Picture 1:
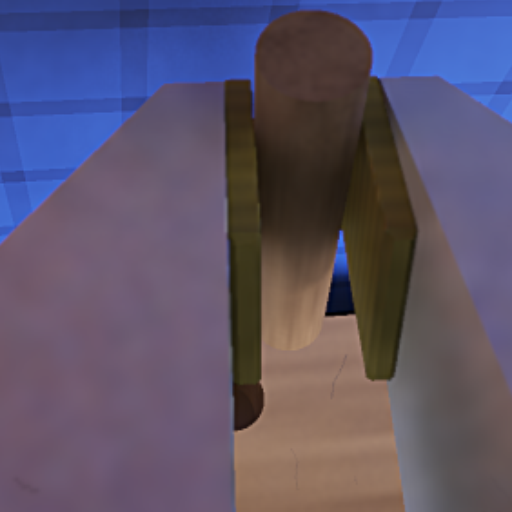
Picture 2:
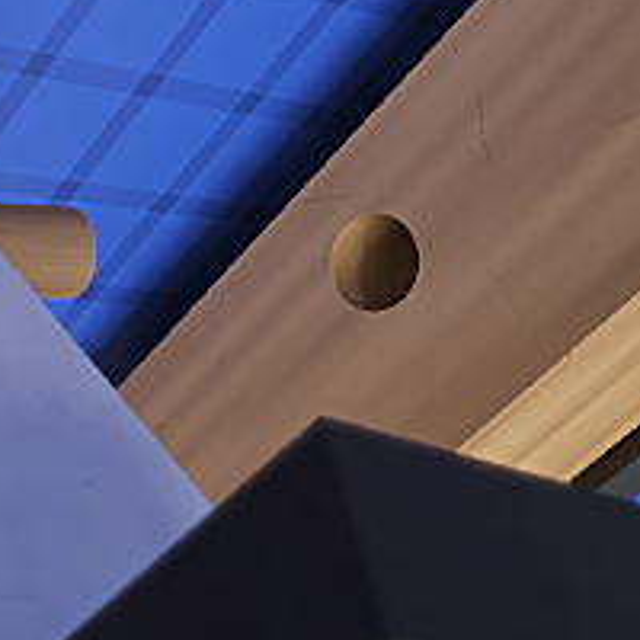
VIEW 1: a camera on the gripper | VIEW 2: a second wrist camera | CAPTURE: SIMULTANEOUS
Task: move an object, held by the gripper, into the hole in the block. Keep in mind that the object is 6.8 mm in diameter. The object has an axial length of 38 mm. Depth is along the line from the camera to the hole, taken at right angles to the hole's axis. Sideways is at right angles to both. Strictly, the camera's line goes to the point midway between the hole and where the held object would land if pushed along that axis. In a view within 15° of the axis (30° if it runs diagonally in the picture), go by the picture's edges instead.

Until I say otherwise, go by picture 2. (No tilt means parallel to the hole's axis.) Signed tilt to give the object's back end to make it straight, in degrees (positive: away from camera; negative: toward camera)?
-7°
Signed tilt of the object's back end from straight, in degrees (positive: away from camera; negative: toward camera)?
+7°
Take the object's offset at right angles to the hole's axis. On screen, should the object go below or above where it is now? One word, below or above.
above
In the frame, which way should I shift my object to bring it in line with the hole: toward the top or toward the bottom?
top
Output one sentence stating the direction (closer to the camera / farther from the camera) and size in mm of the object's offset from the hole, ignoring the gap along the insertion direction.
The object is 3 mm closer to the camera.
